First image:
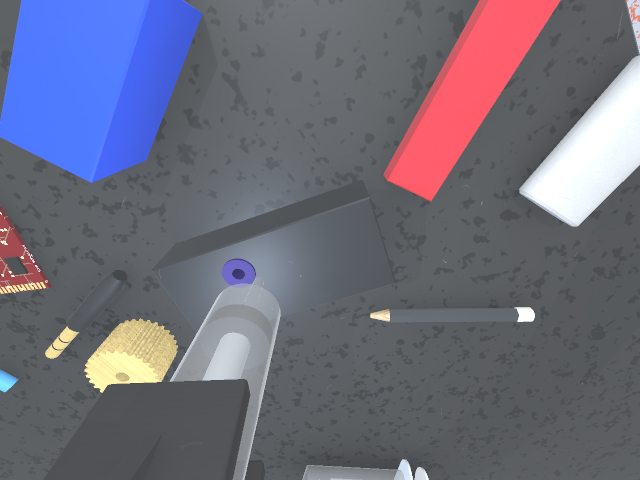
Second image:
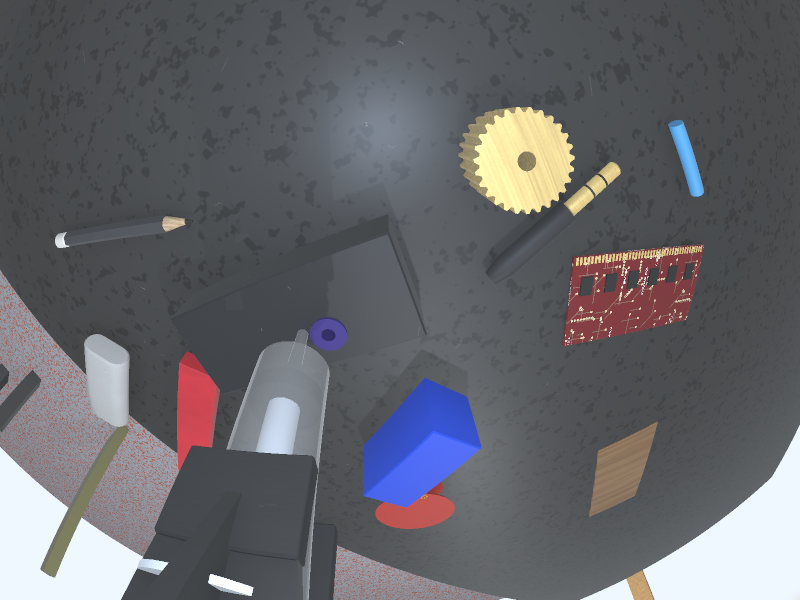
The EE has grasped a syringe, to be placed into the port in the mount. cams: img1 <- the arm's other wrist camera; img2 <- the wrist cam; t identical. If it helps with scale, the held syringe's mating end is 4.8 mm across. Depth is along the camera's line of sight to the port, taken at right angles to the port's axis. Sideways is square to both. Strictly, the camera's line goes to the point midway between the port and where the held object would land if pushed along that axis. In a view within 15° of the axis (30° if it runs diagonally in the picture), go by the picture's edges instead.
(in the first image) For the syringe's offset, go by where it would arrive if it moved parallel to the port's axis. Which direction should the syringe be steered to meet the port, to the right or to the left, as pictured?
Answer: It should be steered to the left.
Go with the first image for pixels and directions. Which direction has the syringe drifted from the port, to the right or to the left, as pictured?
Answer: It has drifted to the right.
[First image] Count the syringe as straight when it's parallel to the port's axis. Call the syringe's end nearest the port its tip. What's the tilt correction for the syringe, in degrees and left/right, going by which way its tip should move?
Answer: 2° left
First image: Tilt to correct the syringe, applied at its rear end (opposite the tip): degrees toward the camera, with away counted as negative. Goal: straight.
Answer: -2°
